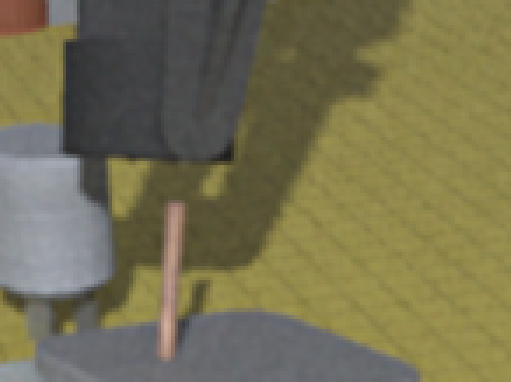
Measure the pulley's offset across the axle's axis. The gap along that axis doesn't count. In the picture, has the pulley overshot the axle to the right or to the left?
It has overshot to the left.
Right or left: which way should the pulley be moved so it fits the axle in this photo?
right
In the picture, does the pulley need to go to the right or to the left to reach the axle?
It needs to go to the right.
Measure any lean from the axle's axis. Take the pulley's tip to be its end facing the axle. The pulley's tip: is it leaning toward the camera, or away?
toward
